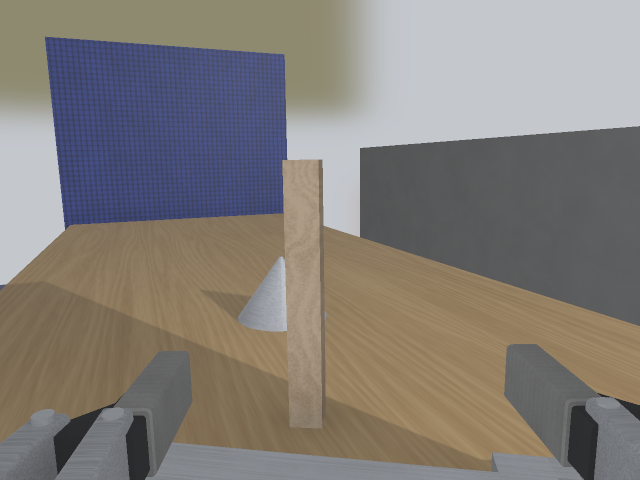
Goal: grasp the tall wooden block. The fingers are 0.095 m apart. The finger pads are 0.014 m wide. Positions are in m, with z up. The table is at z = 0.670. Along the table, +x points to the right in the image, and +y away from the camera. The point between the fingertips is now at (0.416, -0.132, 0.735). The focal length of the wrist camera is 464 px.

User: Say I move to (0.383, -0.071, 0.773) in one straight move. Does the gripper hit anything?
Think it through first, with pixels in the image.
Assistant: Path of the gripper's tip: (348, 374) to (259, 224)
Height above the table: 0.065 m to 0.103 m
Nothing is in the way.
Answer: No.

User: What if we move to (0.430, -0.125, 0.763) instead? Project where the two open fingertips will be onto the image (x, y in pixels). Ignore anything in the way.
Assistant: (238, 280) and (545, 274)

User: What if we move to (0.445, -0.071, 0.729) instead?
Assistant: (297, 325) and (515, 321)
